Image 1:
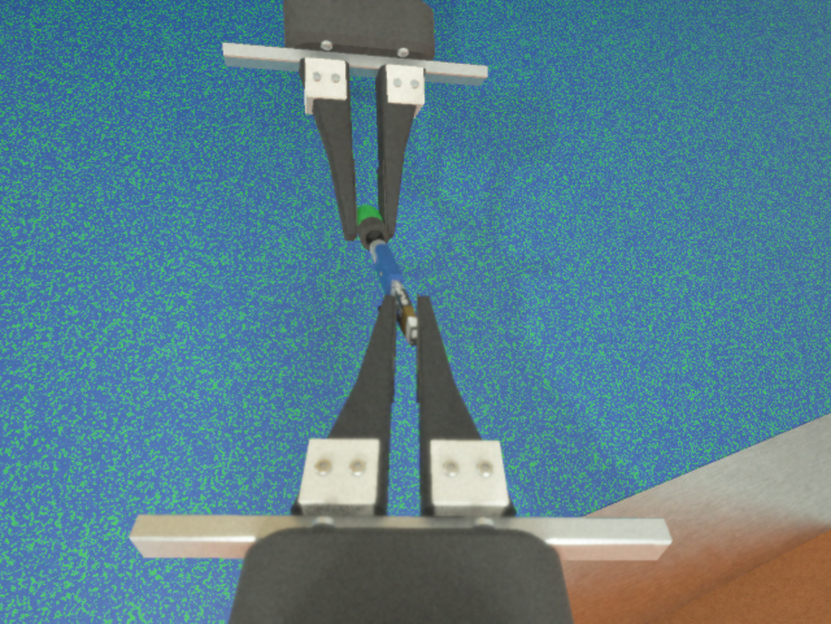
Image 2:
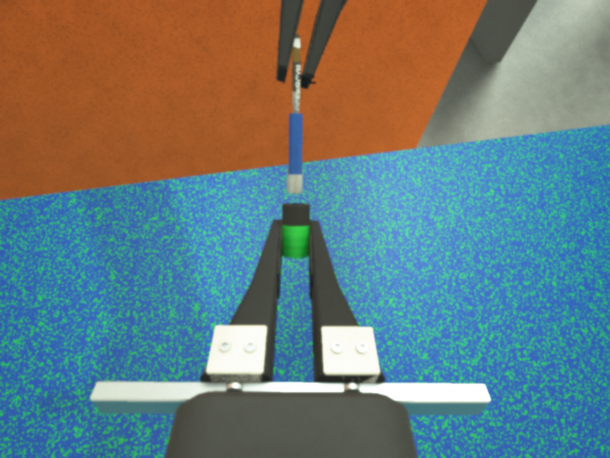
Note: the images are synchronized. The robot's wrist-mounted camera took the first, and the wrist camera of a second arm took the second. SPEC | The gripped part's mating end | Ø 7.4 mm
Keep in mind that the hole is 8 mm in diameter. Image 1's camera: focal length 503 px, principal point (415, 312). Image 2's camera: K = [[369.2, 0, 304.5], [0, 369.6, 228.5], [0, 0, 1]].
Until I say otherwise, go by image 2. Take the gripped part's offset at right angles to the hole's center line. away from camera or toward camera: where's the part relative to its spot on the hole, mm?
away from camera, 1.9 mm
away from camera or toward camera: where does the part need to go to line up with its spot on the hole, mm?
toward camera, 1.9 mm
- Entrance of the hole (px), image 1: (374, 238)
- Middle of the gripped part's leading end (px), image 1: (377, 247)
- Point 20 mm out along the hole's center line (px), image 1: (383, 259)
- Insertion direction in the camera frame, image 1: [-0.23, -0.54, 0.81]
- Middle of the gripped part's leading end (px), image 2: (294, 193)
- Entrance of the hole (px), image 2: (296, 203)
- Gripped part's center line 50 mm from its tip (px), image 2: (296, 79)
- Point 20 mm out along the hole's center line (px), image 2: (297, 159)
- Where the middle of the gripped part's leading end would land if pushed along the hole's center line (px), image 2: (294, 203)
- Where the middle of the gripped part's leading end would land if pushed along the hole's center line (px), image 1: (376, 242)
